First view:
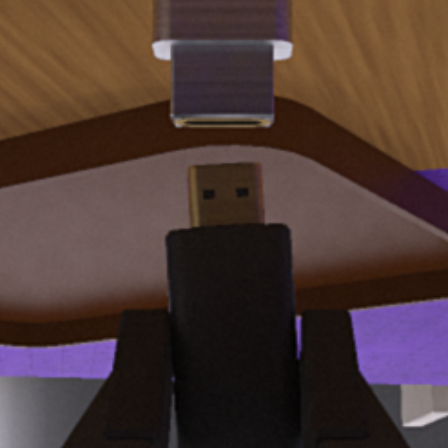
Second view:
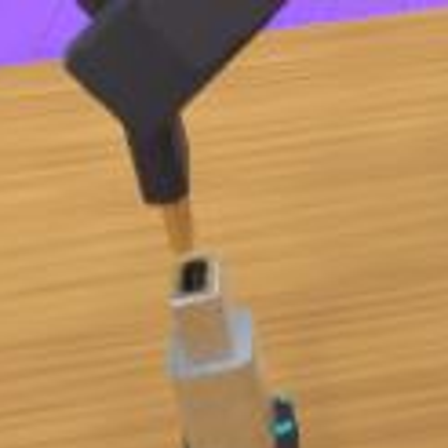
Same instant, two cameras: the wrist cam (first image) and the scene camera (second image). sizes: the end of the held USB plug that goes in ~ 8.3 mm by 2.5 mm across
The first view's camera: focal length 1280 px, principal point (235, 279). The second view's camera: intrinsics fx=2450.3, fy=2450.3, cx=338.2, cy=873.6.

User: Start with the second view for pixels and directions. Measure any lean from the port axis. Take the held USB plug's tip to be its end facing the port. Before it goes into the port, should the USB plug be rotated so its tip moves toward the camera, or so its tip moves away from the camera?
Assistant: It should be rotated so its tip moves toward the camera.
